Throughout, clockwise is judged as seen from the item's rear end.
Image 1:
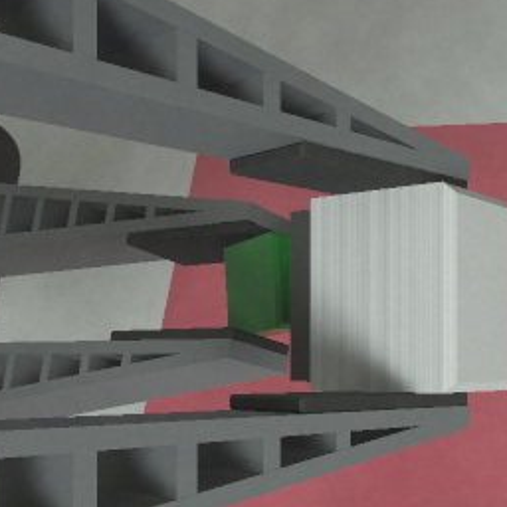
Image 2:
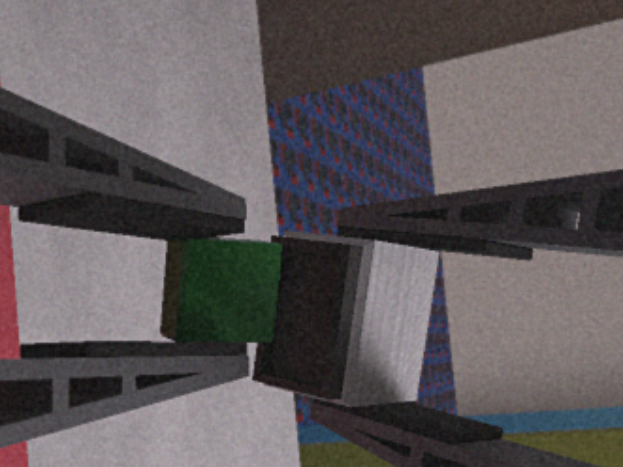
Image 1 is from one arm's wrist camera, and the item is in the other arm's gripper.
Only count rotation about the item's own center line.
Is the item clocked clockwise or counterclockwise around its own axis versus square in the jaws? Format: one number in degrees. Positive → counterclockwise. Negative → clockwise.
-12
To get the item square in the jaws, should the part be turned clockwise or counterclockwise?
Counterclockwise
